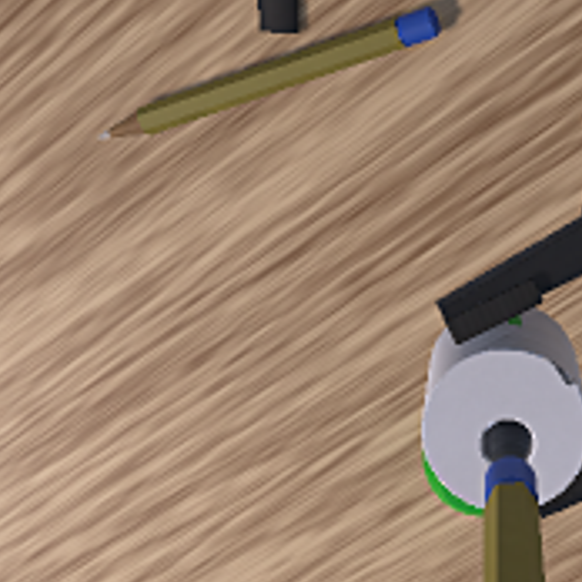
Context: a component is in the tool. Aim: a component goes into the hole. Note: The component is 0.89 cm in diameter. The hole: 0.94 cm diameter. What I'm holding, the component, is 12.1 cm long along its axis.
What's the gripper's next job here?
It's lined up and straight, so slide it straight in.

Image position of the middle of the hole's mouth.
[508, 445]

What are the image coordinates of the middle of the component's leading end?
[510, 479]

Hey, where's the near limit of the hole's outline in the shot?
[507, 420]

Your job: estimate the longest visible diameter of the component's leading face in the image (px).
40 px

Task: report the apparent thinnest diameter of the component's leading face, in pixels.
38 px

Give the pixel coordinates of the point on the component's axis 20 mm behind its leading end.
[512, 523]

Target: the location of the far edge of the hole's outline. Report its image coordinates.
[509, 469]

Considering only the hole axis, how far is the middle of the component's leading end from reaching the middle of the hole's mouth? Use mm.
18.6 mm

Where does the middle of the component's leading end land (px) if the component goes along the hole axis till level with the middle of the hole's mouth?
[508, 444]
